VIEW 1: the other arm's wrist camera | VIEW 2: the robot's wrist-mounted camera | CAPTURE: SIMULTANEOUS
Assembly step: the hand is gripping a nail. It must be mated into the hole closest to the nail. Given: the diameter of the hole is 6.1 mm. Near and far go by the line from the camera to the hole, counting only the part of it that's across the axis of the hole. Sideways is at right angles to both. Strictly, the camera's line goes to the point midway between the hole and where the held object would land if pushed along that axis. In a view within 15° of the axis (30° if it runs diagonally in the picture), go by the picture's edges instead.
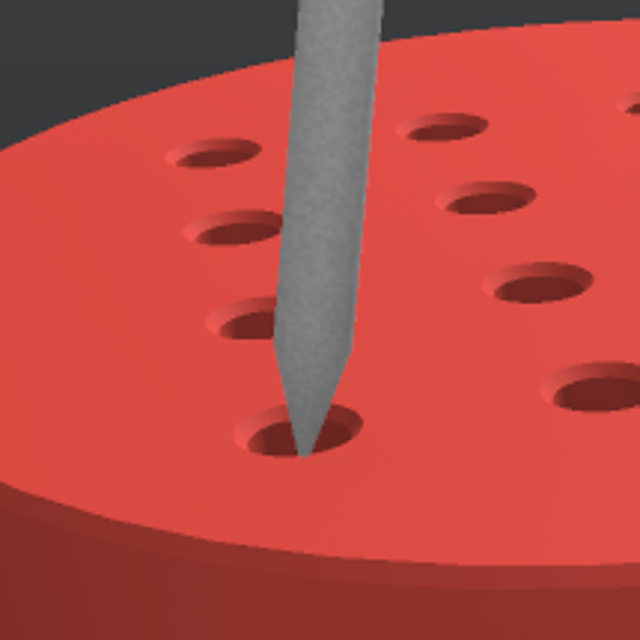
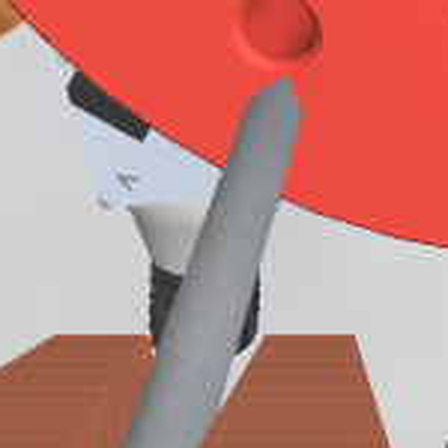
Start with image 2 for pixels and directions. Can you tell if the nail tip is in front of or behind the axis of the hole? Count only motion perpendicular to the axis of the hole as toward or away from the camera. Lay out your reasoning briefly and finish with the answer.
Image 2: tip at (284, 80), hole at (275, 32)
Image 1: tip at (304, 455), hole at (298, 428)
Let g be the gap along the axis, d the offset away from image 2's camera, and s the offset to the right in image 2
s ≈ 2.7 mm
In image 2 it looks 2.9 mm out along the axis: 0.54 g + 0.84 d - 0.01 s = 2.9
In image 1 it looks -1.5 mm out along the axis: 0.91 g - 0.33 d - 0.24 s = -1.5
Solving: g = 0.3 mm, d = 3.3 mm
Final answer: behind
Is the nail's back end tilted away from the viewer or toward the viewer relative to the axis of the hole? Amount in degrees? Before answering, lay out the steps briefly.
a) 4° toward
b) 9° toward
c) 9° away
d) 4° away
If it were straight, the nail would be seen about 34° from end-on
It's seen about 25° from end-on
Its back end leans 34 - 25 = 9° toward the viewer, so its tip points away from the viewer
Final answer: b
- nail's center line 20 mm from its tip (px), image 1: (332, 106)
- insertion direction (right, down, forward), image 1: [0.03, 0.90, 0.44]
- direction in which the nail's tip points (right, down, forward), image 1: [-0.13, 0.93, 0.34]
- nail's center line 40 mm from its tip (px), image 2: (193, 359)
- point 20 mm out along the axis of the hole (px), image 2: (186, 165)
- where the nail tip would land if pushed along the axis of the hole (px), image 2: (284, 79)
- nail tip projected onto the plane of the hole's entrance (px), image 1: (304, 458)
